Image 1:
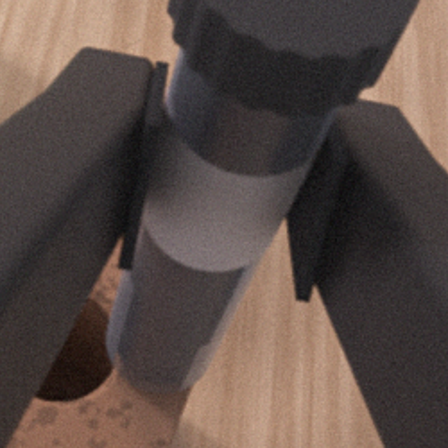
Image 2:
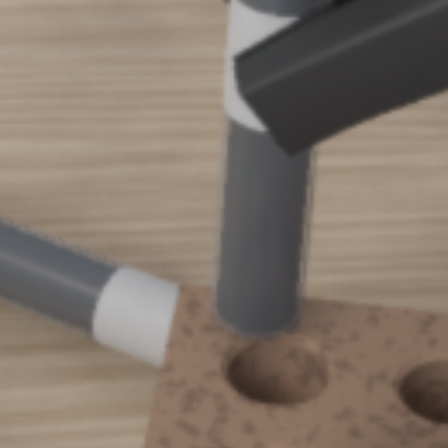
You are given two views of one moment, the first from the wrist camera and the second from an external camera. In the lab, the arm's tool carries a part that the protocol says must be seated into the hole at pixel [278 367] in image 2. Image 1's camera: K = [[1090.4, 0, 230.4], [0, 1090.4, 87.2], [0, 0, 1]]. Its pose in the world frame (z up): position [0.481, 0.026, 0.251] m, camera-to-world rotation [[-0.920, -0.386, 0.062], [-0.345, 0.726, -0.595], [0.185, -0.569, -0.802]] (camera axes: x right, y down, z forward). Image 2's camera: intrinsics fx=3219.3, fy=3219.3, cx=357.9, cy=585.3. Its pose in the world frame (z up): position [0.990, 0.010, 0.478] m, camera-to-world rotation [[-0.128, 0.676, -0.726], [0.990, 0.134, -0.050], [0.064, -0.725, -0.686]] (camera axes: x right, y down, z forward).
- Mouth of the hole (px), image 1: (60, 341)
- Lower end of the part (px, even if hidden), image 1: (160, 341)
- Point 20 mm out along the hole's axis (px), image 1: (68, 292)
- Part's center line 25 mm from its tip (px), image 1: (182, 283)
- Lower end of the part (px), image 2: (255, 313)
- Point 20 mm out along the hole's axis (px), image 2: (283, 287)
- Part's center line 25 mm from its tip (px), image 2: (263, 212)
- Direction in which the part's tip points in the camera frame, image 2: [-0.09, 0.73, 0.68]
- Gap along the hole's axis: 0.4 mm
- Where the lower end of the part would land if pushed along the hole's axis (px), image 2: (255, 314)
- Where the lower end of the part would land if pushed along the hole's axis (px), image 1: (160, 342)
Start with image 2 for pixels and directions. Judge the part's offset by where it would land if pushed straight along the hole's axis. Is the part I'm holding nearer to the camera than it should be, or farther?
It's farther than it should be.
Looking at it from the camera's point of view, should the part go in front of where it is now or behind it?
front
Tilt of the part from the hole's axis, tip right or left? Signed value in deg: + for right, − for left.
-1
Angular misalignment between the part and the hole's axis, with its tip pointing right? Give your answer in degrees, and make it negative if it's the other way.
-1
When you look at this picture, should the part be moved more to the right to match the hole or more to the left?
right
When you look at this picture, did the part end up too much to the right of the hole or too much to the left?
left
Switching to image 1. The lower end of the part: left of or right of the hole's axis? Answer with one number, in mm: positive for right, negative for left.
+16.6
